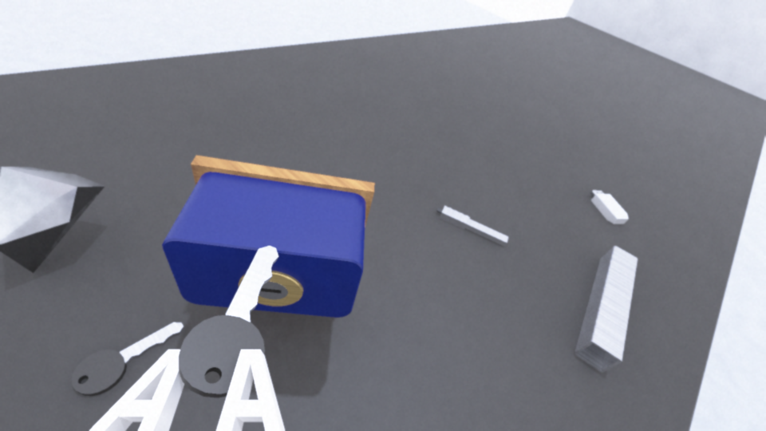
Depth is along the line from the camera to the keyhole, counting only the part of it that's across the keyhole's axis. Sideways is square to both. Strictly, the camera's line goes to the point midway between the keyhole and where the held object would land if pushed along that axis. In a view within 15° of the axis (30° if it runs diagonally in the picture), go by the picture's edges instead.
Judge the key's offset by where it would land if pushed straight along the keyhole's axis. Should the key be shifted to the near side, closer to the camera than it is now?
No
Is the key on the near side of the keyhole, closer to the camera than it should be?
Yes
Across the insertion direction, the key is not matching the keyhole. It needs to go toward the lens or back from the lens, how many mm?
Back from the lens, 28.5 mm.
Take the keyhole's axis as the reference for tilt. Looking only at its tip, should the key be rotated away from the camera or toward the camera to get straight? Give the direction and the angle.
Toward the camera, 1.6°
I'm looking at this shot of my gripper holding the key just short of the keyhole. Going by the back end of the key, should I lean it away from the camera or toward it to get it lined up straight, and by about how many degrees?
Away from the camera, 1.6°
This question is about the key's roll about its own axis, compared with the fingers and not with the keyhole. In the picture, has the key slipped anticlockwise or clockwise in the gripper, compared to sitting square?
clockwise
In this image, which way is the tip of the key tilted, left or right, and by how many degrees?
Right, 7.0 degrees
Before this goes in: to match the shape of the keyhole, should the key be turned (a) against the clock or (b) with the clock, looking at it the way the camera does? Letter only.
a
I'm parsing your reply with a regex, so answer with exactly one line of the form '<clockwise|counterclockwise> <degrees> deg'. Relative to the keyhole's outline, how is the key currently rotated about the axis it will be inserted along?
clockwise 14.9 deg
